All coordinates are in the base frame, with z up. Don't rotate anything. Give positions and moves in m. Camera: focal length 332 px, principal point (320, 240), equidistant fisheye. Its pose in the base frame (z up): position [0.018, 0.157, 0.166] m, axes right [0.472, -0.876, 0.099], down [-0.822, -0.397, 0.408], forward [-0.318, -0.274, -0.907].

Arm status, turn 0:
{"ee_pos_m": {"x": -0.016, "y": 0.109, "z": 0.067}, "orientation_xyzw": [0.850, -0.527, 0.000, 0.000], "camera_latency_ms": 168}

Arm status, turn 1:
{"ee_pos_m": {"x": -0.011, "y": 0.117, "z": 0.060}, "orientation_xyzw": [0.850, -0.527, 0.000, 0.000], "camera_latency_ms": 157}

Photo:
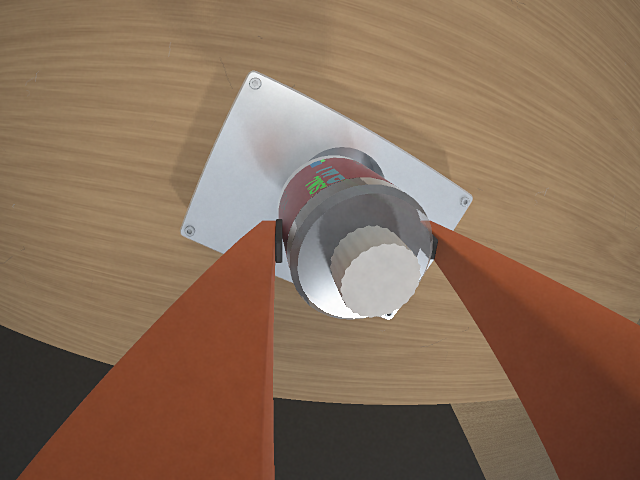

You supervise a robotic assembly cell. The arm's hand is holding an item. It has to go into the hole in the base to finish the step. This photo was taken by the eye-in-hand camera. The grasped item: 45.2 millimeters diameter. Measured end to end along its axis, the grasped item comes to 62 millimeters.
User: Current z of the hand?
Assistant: 0.060 m
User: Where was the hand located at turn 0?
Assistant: {"x": -0.016, "y": 0.109, "z": 0.067}
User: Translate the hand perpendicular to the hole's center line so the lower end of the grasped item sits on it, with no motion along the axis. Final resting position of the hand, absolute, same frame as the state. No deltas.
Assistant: {"x": -0.008, "y": 0.109, "z": 0.060}
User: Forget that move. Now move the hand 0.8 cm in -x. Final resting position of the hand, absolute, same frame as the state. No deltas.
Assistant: {"x": -0.019, "y": 0.117, "z": 0.060}
